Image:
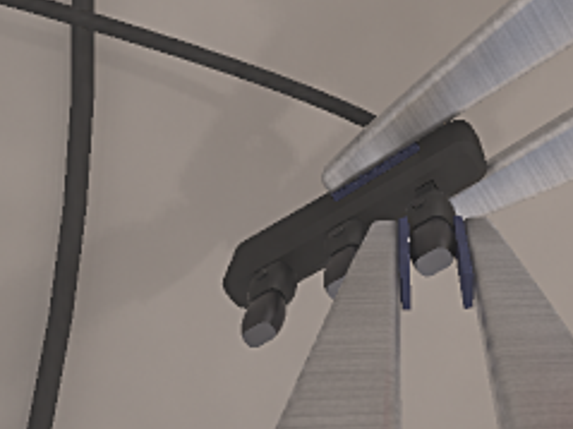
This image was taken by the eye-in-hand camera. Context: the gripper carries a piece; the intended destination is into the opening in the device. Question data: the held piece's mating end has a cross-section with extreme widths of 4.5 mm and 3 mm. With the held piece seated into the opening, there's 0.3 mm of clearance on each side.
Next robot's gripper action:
It's lined up and straight, so push it straight in.
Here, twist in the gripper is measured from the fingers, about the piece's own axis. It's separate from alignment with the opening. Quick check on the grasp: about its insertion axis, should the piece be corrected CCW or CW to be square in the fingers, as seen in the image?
CW
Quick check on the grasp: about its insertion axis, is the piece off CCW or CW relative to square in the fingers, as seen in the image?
CCW
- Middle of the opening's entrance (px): (427, 190)
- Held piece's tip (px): (426, 190)
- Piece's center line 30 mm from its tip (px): (432, 249)
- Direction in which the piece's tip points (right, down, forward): [0.00, -0.31, 0.95]
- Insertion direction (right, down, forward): [0.00, -0.30, 0.95]
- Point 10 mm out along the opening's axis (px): (428, 207)
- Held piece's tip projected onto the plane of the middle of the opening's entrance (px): (426, 189)
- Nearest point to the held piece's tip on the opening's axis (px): (427, 190)
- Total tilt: 0°
